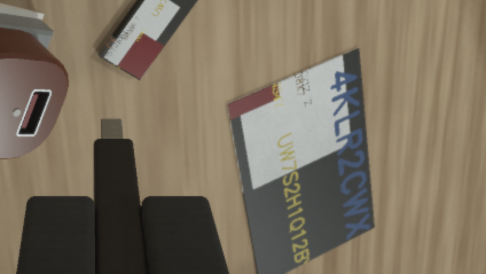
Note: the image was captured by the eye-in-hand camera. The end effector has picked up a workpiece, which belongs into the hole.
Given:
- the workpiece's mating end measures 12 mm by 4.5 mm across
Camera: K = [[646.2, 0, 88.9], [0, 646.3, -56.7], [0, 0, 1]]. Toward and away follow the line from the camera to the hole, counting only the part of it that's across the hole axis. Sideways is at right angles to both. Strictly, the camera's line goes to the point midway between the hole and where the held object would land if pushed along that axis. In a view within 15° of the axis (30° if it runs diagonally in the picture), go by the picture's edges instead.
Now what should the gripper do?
Tilt the workpiece's back end 21° to the right and 25° away from the viewer, pivoting on its leading end. Twist it 22° clockwise, as seen from its back end. Move the workpiece 8.6 mm to the left and 4.8 mm away from the viewer. Then slide it straight in.
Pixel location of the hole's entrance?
(34, 113)
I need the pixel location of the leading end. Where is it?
(111, 143)
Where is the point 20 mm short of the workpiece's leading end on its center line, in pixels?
(114, 201)
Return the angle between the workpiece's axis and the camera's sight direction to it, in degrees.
31
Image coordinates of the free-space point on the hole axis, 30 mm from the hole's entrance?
(96, 187)
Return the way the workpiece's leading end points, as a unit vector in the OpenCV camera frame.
[0.00, -0.24, 0.97]
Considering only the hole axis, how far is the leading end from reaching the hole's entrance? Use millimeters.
28.1 mm
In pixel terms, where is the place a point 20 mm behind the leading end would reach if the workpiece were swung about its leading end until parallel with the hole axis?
(167, 202)
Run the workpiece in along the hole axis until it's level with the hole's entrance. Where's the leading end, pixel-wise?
(50, 78)
